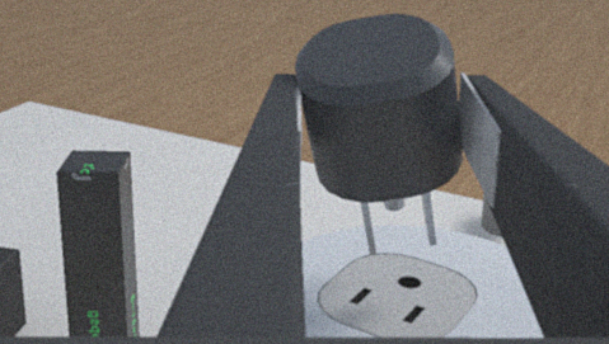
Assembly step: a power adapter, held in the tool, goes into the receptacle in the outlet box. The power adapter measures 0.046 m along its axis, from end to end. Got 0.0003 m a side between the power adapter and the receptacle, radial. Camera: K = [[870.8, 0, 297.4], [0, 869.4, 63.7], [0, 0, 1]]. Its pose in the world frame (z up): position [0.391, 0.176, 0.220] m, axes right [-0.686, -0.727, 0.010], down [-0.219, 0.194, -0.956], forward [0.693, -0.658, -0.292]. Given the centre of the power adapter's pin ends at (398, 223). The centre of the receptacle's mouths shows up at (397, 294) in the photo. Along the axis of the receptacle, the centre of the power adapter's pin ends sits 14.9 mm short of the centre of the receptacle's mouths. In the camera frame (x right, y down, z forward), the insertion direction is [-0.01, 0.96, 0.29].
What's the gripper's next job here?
Swing the power adapter's top 8° to the right and 17° away from the viewer, pivoting on its tip. Twist it 33° clockwise, as seen from its top. Shift the power adapter 0.6 mm to the right and 4.1 mm toward the viewer. Then slide it straight in.

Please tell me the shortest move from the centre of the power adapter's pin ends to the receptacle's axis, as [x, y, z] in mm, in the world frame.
[-3.1, 2.8, 0.0]

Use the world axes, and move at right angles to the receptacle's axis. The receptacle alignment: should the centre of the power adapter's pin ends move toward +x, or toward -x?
-x

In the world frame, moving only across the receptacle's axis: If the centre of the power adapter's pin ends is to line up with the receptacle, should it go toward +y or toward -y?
+y

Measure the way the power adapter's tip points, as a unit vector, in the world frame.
[0.07, -0.32, -0.94]

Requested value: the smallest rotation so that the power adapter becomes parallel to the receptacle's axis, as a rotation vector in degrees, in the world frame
[19, 4, 0]
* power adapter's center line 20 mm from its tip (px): (387, 153)
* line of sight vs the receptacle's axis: 58°
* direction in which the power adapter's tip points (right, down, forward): [0.17, 0.82, 0.54]
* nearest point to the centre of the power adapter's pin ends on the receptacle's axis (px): (400, 233)
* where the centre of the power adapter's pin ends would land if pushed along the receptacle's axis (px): (395, 283)
